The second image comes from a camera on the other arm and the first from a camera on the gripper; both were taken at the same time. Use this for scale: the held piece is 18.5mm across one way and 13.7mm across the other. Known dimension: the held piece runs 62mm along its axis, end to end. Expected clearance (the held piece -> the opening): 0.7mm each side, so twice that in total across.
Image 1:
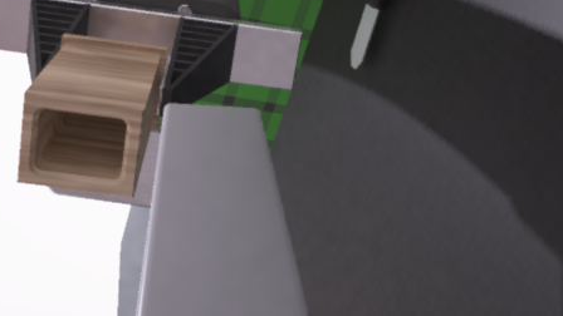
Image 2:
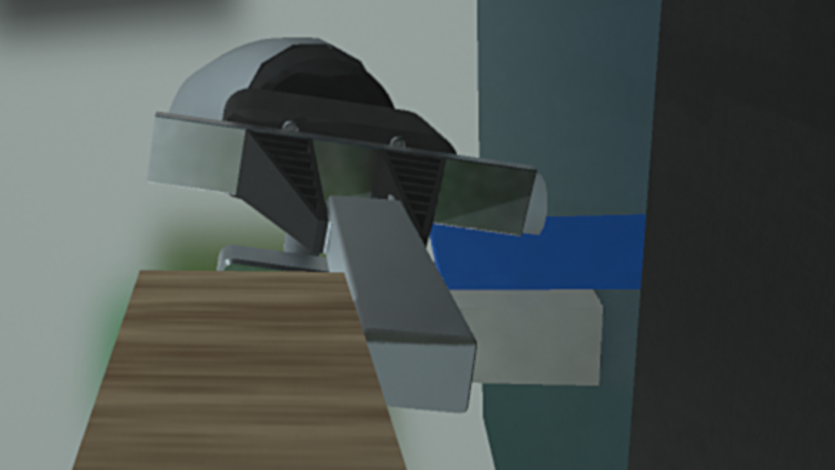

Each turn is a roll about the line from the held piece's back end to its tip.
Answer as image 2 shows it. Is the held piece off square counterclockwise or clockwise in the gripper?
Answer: counterclockwise

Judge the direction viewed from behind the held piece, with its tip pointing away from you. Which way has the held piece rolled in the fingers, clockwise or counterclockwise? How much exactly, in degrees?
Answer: clockwise, 5 deg
